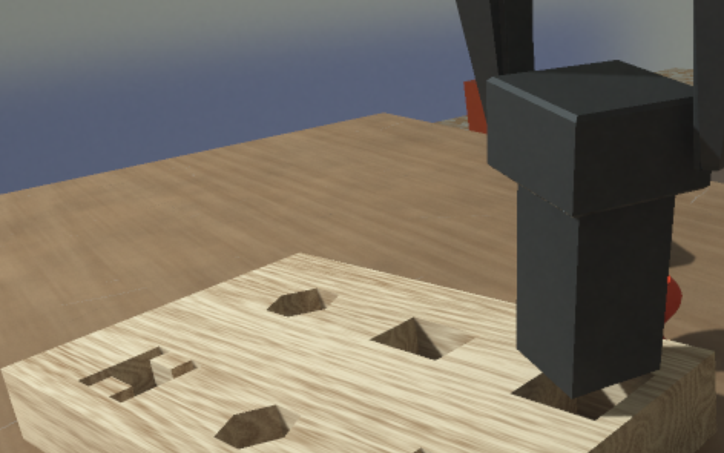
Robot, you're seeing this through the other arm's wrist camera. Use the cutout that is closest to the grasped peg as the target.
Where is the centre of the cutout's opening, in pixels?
[583, 384]

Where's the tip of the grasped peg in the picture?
[586, 358]

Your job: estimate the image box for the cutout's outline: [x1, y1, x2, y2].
[509, 352, 655, 421]

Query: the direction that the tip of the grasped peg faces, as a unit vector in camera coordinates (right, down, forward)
[-0.01, 0.90, 0.44]

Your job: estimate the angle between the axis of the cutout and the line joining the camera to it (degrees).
62°

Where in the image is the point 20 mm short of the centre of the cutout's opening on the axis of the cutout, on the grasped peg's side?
[576, 307]

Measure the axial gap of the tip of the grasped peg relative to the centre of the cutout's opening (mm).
5.9 mm

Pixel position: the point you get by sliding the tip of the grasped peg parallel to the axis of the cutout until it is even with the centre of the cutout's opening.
[588, 381]

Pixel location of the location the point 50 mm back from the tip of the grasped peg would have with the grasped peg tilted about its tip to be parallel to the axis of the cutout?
[570, 154]

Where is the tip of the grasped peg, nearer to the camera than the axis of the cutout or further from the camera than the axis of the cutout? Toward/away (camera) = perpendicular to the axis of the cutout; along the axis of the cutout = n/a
Further

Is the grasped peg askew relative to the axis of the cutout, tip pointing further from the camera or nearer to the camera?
Further

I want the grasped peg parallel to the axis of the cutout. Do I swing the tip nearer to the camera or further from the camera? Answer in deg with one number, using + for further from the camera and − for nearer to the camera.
-5

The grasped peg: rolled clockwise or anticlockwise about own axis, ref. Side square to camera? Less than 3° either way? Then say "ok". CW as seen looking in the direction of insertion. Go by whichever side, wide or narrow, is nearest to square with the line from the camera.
Anticlockwise

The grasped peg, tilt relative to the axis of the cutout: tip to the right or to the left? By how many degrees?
Left, 6°

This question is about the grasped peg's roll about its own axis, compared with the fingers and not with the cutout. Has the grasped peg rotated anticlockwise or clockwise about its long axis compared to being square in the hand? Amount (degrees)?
Clockwise, 26°

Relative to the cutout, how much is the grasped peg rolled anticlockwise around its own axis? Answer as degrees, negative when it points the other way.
-20

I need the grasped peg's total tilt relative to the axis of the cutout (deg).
8°
